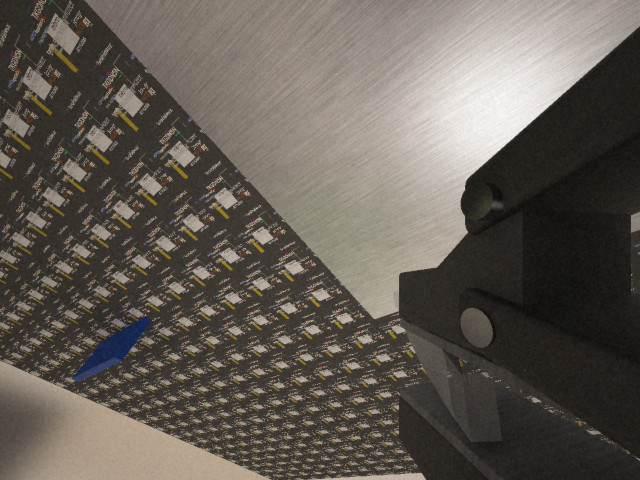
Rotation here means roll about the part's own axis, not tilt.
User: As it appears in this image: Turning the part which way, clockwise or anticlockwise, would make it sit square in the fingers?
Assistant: clockwise
